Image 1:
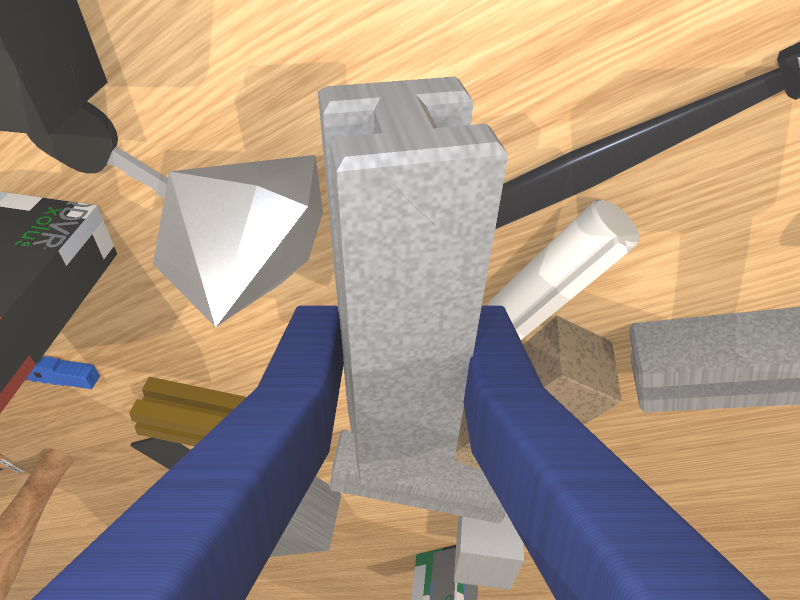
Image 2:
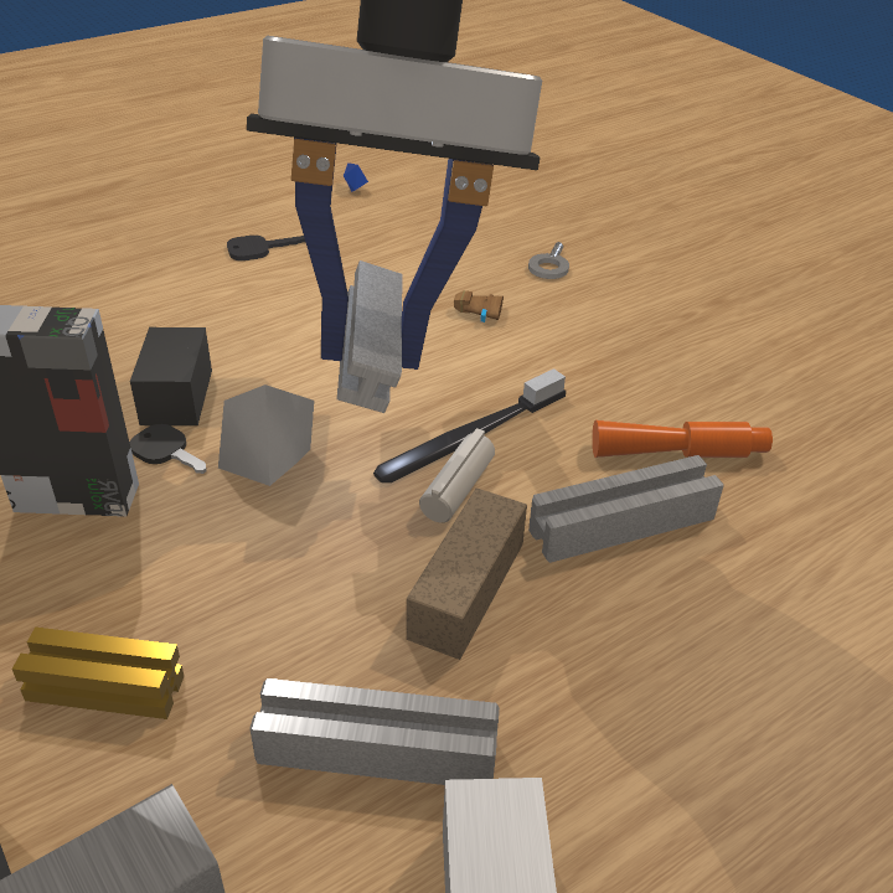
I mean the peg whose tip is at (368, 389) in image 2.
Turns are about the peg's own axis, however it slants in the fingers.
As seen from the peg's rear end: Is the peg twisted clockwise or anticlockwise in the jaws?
anticlockwise
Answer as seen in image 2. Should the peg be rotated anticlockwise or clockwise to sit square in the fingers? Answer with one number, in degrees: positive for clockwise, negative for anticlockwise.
-12
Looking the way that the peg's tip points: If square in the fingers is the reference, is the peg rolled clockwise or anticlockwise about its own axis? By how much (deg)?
anticlockwise, 12 degrees
